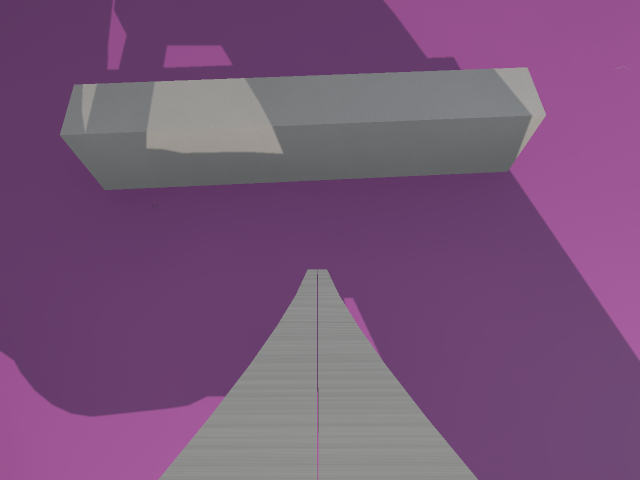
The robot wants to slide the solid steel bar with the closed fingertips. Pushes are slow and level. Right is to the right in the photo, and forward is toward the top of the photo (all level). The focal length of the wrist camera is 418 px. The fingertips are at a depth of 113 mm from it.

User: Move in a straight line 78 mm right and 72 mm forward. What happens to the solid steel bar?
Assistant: It slides, and turns counterclockwise by about 10° (seen from above).

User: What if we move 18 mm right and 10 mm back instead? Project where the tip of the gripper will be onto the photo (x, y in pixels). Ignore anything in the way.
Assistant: (388, 320)

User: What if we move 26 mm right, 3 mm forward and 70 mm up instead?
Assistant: (531, 64)
